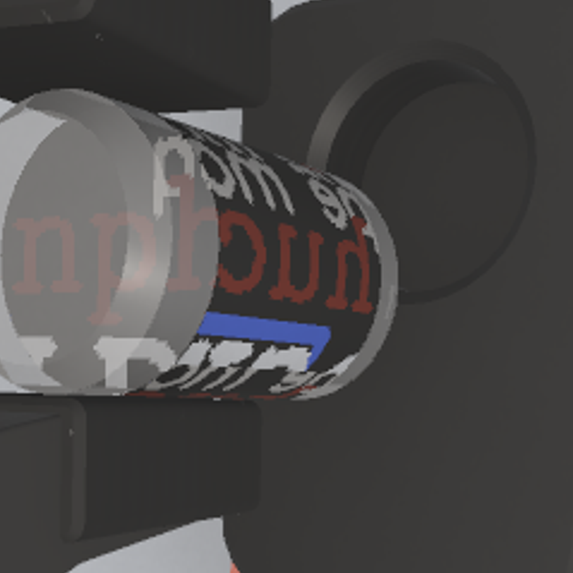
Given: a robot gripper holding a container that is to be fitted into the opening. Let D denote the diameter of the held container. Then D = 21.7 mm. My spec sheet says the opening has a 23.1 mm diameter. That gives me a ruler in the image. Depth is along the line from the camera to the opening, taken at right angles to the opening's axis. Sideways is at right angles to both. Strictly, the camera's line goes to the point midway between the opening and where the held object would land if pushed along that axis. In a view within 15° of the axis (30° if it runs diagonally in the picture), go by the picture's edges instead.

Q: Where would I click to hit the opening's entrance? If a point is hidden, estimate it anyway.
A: [414, 172]

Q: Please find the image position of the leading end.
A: [311, 287]

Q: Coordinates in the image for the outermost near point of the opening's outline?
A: [513, 204]

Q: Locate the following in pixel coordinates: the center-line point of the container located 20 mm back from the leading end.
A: [171, 263]

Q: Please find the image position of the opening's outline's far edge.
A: [323, 142]

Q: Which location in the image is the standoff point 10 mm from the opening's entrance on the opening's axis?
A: [360, 146]

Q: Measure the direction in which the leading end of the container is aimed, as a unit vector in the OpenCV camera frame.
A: [0.44, -0.01, 0.90]

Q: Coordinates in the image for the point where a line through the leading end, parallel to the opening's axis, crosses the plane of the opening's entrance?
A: [341, 295]

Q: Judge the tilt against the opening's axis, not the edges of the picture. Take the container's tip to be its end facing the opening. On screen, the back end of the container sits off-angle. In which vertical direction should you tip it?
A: Up

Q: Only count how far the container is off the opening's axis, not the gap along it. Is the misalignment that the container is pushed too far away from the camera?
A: Yes

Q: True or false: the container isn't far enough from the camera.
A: False
